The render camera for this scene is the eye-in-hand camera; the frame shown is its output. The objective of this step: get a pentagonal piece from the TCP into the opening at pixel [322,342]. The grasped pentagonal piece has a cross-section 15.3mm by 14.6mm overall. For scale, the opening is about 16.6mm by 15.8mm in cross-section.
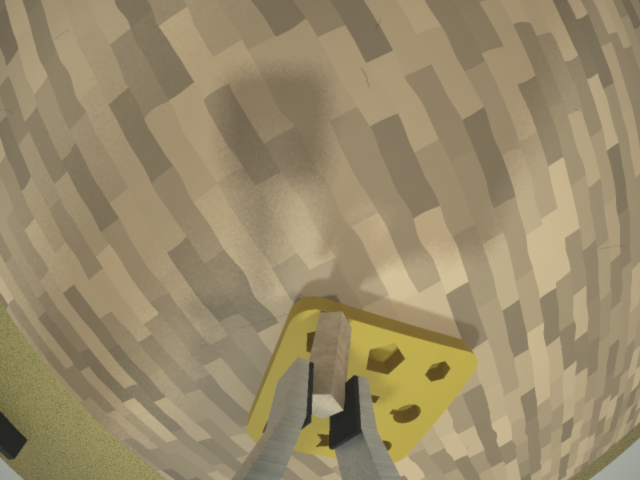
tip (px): (333, 323)
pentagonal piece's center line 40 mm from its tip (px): (320, 399)
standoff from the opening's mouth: 2 mm
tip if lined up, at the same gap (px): (322, 345)
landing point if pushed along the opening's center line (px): (332, 321)

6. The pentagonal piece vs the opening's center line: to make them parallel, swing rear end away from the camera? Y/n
no

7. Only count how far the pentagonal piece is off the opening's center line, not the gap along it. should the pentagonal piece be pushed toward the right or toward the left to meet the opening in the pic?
toward the left

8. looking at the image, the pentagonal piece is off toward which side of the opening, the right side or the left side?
the right side

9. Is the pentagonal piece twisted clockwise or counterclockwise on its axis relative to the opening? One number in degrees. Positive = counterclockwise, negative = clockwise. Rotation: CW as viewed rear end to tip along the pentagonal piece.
-6

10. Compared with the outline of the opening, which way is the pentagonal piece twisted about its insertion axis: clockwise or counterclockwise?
It's twisted clockwise.

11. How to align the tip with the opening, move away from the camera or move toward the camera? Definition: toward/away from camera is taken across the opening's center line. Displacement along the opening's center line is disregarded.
away

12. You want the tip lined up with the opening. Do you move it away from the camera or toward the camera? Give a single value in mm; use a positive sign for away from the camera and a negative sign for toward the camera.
11

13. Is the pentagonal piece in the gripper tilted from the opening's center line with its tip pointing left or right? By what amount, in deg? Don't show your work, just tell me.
right, 11°

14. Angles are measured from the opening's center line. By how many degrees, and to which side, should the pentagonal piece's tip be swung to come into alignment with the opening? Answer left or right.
11 degrees, left
